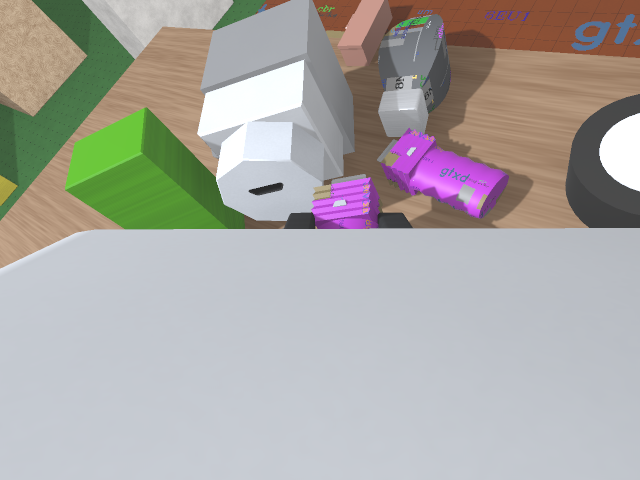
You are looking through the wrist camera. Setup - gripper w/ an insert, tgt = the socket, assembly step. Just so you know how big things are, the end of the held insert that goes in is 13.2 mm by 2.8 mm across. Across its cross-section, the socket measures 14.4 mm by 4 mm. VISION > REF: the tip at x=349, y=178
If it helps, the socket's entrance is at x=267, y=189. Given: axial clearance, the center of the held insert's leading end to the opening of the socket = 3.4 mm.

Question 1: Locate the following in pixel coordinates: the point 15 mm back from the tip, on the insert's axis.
x=348, y=213
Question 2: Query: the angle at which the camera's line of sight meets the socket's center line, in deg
54
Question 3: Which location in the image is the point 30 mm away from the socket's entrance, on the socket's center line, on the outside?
x=260, y=256
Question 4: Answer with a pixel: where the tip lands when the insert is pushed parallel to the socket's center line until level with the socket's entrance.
x=349, y=171
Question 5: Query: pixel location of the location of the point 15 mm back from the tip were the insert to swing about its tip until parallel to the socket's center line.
x=350, y=212
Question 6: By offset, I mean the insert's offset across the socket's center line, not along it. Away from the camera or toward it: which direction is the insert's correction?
Away from the camera.
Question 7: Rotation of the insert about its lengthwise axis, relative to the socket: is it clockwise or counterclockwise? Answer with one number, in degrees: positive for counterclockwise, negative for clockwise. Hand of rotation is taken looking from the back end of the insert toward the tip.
-1
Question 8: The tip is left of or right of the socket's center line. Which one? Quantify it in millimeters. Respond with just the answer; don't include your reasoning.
31.4 mm right
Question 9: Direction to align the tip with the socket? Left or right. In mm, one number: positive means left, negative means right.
31.4
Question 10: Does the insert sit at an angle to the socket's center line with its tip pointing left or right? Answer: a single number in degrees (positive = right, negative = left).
3
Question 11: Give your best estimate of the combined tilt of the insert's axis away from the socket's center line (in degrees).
3
